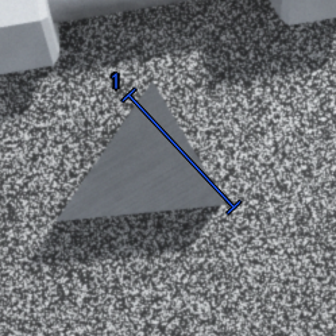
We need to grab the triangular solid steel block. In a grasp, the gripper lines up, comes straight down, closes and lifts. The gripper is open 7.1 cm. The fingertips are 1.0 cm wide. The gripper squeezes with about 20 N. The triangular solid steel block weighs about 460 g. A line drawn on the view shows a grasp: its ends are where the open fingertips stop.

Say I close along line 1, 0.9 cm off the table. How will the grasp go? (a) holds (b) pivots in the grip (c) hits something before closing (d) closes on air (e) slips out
a
